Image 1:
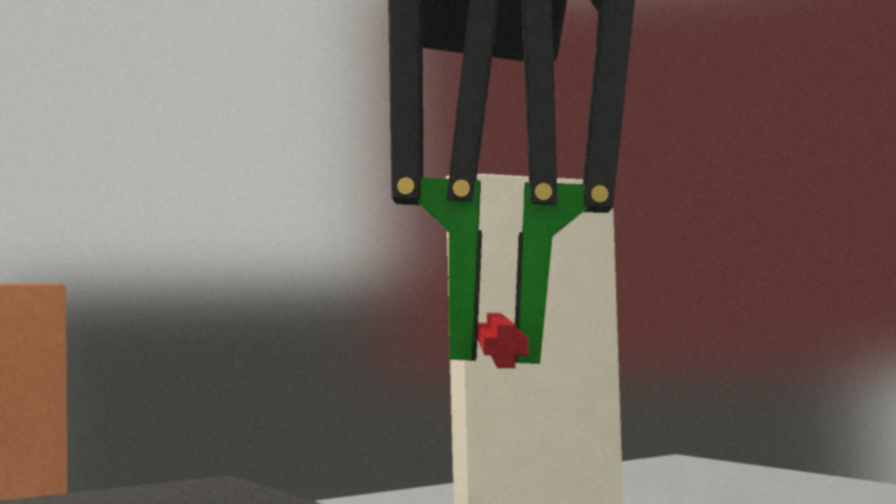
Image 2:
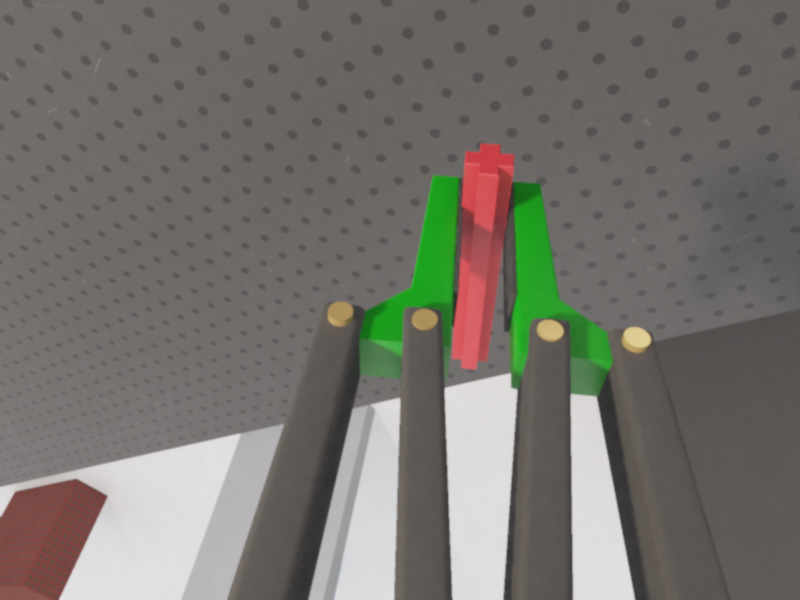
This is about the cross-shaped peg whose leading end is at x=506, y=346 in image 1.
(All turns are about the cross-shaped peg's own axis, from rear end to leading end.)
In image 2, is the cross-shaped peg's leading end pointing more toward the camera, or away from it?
away
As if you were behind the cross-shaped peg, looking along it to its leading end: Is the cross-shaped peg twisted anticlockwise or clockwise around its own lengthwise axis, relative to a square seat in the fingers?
clockwise
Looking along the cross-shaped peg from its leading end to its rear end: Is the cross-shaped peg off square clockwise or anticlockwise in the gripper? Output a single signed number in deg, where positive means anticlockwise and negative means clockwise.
2
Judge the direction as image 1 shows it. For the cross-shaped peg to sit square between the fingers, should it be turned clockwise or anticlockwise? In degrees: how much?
2 deg clockwise
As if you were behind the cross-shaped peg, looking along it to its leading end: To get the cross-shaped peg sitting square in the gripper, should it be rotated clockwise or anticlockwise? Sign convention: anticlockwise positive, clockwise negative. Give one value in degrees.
2
